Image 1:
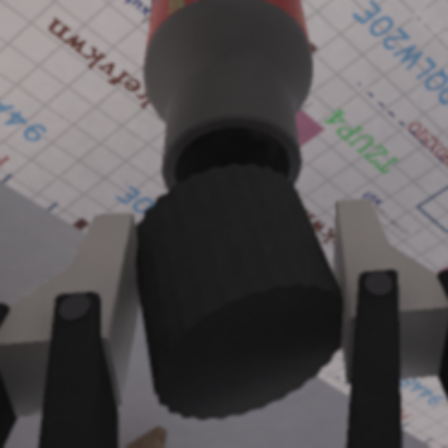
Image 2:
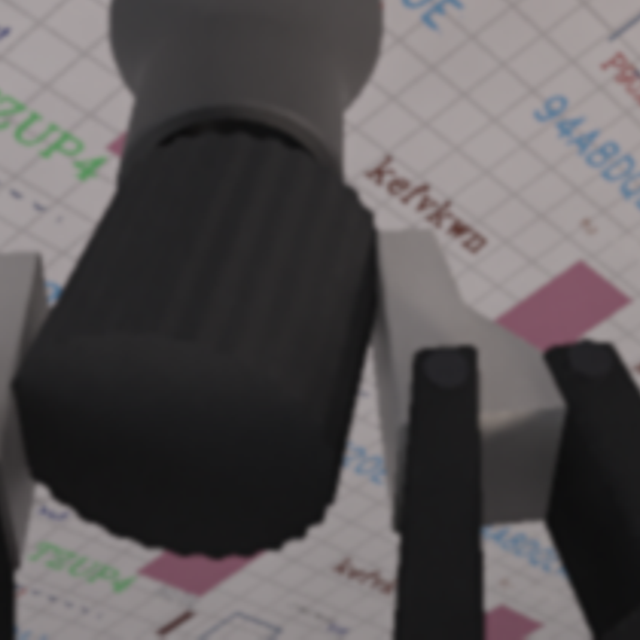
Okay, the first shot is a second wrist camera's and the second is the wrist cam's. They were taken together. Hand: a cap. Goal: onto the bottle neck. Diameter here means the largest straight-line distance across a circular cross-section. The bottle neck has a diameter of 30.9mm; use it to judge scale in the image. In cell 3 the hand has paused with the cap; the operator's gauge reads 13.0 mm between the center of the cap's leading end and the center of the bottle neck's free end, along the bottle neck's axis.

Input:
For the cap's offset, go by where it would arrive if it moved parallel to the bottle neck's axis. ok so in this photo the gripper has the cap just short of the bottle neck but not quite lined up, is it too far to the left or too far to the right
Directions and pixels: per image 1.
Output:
too far to the left
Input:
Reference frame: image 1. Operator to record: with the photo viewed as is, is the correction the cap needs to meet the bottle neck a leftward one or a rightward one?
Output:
Rightward
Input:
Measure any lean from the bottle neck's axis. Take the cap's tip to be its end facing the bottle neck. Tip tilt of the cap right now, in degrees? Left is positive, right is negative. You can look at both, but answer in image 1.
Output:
+12°
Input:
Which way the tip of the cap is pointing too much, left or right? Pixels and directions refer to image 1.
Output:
It points too much to the left.
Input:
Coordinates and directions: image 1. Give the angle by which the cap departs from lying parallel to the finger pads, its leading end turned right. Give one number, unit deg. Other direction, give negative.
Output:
-15
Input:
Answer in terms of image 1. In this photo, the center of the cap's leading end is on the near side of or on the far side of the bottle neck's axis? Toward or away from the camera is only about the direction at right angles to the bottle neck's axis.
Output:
Far side
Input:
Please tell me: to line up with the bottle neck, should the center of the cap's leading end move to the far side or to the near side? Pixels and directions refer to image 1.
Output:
Near side
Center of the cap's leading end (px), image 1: (220, 228)
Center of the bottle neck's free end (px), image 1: (233, 170)
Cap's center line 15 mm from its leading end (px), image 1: (237, 287)
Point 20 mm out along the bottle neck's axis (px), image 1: (235, 242)
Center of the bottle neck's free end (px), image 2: (231, 189)
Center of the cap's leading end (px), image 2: (248, 243)
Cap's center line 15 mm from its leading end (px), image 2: (212, 340)
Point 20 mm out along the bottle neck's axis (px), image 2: (219, 308)
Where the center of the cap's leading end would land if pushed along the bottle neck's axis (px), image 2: (254, 170)
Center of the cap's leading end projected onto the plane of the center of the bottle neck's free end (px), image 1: (220, 183)
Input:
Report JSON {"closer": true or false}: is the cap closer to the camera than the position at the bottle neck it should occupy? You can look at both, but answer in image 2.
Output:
{"closer": true}
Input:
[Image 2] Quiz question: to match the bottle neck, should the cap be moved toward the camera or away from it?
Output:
Away from it
